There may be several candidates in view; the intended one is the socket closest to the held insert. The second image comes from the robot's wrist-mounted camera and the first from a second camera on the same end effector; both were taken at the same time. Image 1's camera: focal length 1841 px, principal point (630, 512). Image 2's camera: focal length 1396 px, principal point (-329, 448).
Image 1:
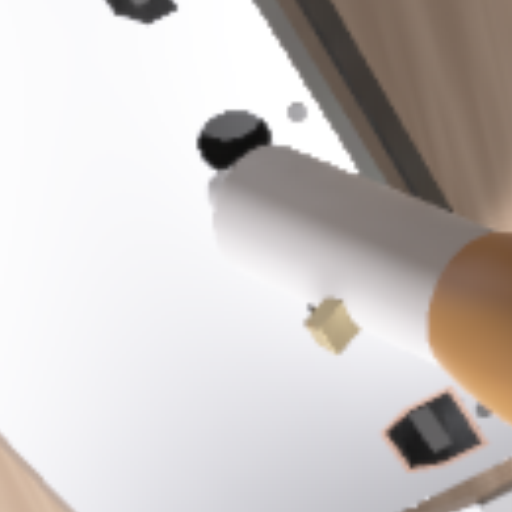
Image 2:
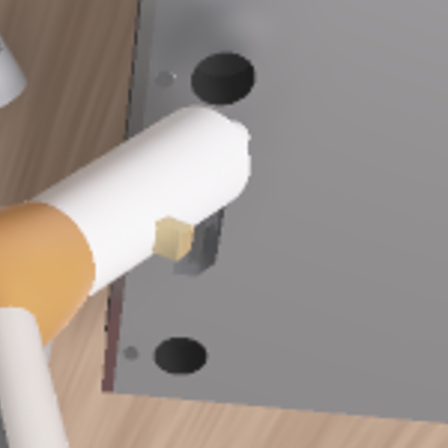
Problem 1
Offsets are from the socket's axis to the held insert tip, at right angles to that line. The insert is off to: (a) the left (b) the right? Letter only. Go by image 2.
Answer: b
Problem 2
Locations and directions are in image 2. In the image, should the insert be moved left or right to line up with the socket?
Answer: Left
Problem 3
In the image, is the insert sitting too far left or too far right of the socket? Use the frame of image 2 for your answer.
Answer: Right
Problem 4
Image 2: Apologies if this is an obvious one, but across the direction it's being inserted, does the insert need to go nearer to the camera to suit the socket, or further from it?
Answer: nearer
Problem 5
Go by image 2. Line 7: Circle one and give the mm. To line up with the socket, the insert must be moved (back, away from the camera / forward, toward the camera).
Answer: Forward, toward the camera, 1.8 mm
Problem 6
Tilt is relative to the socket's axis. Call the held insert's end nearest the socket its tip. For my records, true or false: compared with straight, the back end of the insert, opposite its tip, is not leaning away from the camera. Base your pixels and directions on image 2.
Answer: True
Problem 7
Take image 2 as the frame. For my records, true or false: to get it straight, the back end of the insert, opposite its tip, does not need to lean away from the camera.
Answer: False
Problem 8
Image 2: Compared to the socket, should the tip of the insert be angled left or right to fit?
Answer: Left.
